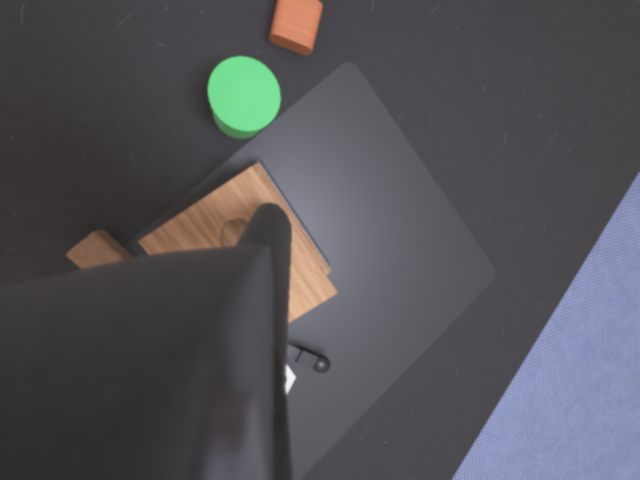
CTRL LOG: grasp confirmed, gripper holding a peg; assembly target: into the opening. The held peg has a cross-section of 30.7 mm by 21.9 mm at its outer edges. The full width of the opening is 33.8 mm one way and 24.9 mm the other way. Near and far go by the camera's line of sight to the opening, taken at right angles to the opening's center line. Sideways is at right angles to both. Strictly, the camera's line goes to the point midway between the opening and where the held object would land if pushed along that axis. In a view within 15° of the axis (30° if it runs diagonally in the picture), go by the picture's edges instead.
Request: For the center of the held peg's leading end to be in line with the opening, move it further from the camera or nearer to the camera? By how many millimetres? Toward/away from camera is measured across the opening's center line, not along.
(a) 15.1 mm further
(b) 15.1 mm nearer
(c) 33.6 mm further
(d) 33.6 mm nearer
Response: a
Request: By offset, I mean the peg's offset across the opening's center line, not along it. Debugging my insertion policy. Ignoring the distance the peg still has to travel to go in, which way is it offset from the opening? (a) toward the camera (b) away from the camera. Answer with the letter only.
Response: a
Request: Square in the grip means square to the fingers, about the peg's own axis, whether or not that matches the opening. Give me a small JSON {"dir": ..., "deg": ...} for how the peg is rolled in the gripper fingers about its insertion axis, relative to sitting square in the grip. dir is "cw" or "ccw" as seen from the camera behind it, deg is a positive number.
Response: {"dir": "ccw", "deg": 7.3}
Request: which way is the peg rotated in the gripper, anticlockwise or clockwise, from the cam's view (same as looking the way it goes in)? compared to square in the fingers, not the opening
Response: anticlockwise
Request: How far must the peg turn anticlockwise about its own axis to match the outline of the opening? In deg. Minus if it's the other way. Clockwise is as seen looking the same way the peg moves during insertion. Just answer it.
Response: +20.8
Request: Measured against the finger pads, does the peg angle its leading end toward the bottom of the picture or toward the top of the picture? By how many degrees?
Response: 0.0°
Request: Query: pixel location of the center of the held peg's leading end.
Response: (272, 229)
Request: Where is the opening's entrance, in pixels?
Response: (246, 245)
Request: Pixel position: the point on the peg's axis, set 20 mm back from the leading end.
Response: (269, 238)
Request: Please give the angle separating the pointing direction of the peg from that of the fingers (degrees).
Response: 0.0
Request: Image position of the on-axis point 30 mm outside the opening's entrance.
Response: (238, 262)
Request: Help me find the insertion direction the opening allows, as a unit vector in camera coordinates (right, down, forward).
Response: [-0.07, -0.26, 0.96]
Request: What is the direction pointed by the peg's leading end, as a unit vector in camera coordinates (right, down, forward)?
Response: [-0.07, -0.27, 0.96]
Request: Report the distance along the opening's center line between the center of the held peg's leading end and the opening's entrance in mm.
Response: 2.5 mm
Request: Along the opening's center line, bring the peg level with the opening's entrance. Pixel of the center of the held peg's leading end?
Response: (272, 228)
